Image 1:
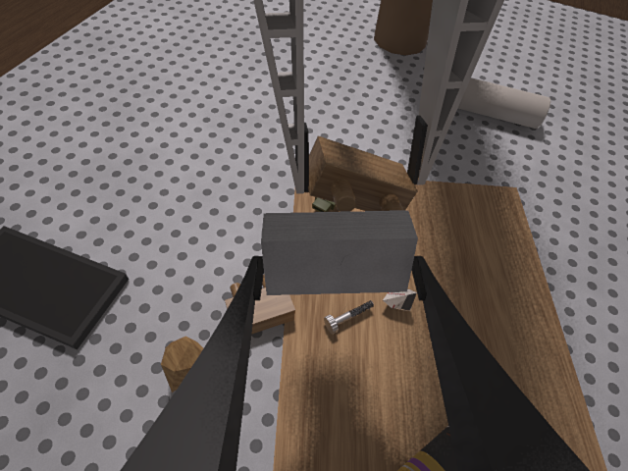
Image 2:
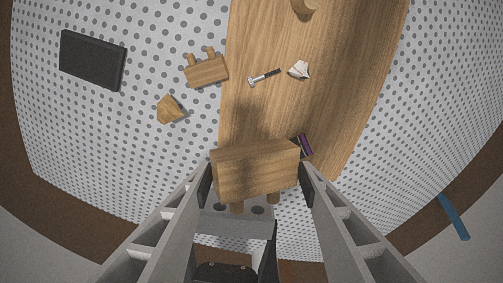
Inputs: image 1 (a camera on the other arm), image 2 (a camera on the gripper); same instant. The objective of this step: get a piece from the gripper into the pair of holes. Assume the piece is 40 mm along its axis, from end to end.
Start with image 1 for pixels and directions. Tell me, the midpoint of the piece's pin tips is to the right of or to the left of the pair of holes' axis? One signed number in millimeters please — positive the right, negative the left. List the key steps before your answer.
Leading end at (372, 212), pair of holes at (348, 224)
Gap along the axis ≈ 5.2 mm
Pushed straight in, it lands at (373, 219)
Its miss has a component of 25.7 px to the right
Scale that way ≈ 2.38 px/mm
Offset = 25.7 / 2.38 = 10.8 mm
So: 10.8

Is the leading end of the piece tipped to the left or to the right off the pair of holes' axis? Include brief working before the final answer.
Leading end at (372, 212)
30 mm back along its center line: (357, 175)
If it were straight, that would be at (363, 175)
The difference has a component of 5.9 px to the left
At about 2.08 px/mm, that's 5.9 / 2.08 = 2.8 mm
Its back end leans asin(2.8 / 30) = 5° that way, so its leading end points to the right
So: right

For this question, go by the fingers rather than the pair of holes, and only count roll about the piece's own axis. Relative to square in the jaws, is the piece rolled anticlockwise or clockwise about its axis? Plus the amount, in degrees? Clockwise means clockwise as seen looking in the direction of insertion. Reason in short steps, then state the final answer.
Across its leading end, its midline runs from (337, 202) to (404, 221)
Square in the fingers, that would run from (333, 215) to (409, 209)
So it's rolled about 23° anticlockwise
So: anticlockwise, 23°

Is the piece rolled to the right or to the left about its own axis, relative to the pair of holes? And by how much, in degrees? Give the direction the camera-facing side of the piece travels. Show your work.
Across its leading end, its midline runs from (337, 202) to (404, 221)
Matched to the pair of holes, that would run from (333, 215) to (409, 209)
So it's rolled about 23° to the right
So: right, 23°
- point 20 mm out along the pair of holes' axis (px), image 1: (344, 197)
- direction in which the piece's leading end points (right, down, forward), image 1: [0.13, 0.63, -0.76]
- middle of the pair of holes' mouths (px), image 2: (238, 208)
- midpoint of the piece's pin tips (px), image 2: (255, 205)
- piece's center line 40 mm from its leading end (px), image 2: (255, 148)
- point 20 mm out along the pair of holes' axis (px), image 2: (240, 183)
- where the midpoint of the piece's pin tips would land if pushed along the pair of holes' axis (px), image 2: (254, 211)
